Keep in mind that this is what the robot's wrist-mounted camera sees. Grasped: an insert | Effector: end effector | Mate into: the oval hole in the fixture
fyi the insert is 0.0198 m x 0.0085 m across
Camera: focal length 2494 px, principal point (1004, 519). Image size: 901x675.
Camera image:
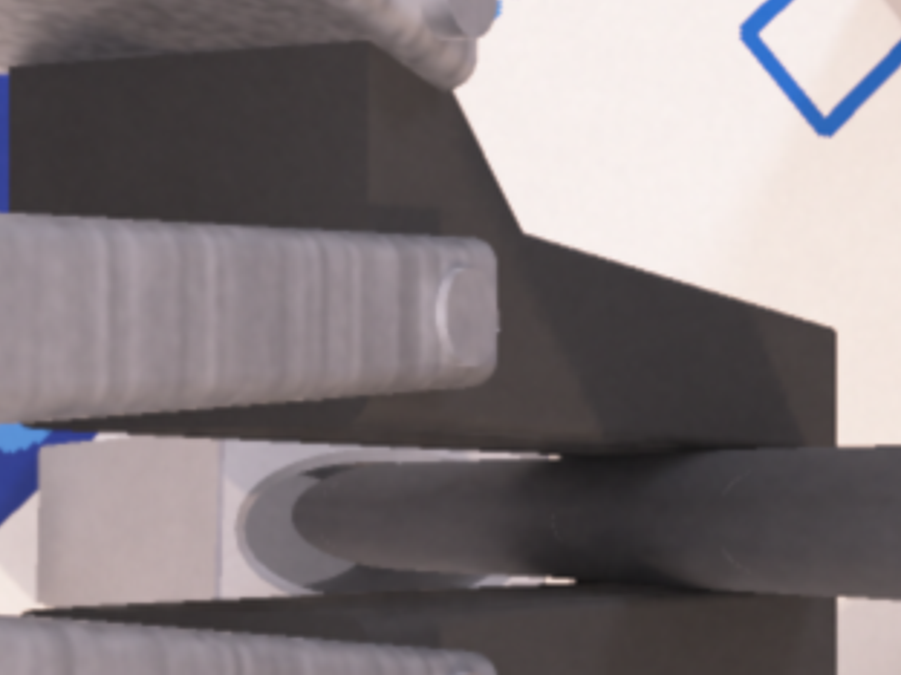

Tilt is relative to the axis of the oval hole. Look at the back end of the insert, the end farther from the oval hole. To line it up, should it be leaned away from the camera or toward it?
Toward it
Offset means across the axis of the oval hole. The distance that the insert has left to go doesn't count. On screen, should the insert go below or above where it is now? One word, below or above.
below
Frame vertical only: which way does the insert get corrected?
Toward the bottom
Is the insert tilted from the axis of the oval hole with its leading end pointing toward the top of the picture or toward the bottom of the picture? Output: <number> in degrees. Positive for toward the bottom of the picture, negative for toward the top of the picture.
-0.3
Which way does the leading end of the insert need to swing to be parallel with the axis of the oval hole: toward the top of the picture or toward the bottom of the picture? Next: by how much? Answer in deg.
0.3° down
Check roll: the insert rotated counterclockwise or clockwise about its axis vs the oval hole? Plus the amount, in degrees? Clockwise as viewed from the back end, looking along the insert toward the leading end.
1.4° counterclockwise
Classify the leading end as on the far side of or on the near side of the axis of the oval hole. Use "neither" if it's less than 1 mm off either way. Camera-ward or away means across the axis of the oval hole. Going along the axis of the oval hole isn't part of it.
neither
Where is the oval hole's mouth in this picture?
(389, 531)
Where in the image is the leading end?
(411, 515)
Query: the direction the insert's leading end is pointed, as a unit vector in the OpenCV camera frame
[-0.56, -0.01, 0.83]
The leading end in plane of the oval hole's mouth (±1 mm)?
No
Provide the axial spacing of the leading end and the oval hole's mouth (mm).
4.4
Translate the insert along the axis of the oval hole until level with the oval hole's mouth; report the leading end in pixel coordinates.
(393, 515)
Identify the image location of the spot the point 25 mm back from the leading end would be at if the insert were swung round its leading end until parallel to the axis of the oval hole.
(529, 515)
